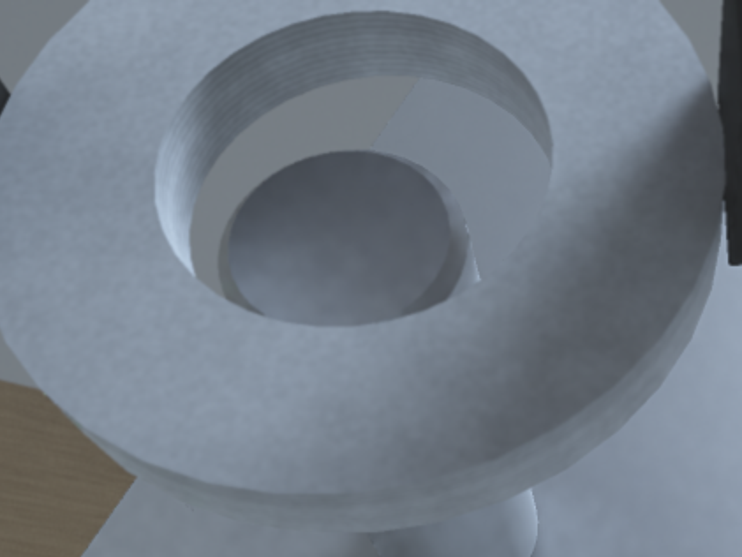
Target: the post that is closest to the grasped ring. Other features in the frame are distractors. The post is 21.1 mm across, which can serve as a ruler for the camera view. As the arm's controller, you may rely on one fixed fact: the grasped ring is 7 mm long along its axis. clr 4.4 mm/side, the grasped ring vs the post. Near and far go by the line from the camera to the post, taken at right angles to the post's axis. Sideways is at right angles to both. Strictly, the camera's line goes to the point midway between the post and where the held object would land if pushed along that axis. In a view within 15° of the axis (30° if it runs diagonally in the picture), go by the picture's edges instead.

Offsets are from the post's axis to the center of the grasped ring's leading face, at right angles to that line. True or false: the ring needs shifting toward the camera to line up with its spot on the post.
False

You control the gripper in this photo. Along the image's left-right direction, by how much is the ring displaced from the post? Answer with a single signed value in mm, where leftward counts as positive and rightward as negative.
-3 mm
